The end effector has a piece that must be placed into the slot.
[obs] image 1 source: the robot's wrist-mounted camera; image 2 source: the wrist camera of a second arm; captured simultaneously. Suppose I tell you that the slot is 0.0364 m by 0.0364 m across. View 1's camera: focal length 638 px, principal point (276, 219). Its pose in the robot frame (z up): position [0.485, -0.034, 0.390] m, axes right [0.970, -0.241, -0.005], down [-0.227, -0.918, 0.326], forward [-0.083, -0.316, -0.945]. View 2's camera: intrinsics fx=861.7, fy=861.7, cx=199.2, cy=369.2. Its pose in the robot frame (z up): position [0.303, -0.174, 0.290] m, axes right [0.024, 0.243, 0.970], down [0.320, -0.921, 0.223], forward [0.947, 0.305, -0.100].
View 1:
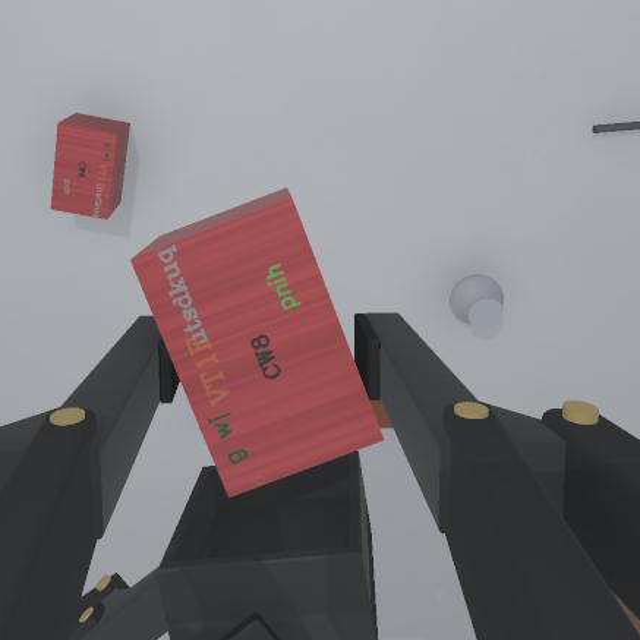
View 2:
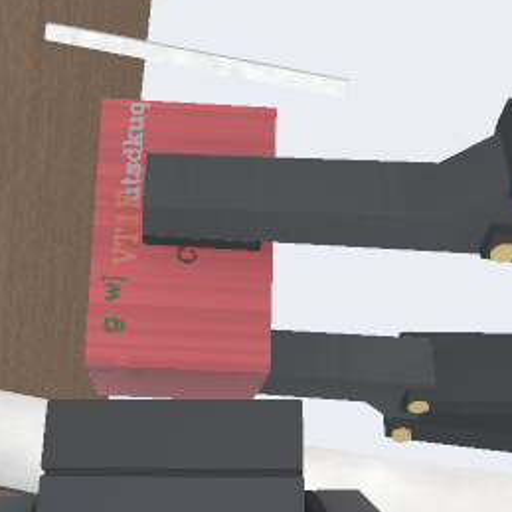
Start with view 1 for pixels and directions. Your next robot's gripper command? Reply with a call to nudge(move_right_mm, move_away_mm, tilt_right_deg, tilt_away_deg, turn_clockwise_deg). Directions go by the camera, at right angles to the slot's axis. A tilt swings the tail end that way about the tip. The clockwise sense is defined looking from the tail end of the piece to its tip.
nudge(-10.0, -1.4, 11, -1, 7)
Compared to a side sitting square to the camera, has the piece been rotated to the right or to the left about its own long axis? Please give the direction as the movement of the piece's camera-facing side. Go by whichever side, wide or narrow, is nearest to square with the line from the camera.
left
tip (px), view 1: (302, 432)
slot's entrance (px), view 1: (269, 502)
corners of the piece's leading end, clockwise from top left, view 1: (237, 426), (360, 380), (384, 440), (228, 498)
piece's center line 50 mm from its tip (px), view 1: (221, 229)
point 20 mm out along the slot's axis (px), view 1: (254, 419)
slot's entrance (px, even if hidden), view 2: (185, 438)
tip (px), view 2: (176, 385)
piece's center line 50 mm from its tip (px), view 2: (186, 152)
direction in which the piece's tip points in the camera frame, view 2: [-0.04, 0.98, -0.20]
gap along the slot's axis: 14.2 mm
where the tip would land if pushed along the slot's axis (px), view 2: (173, 453)
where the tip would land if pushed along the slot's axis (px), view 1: (312, 491)
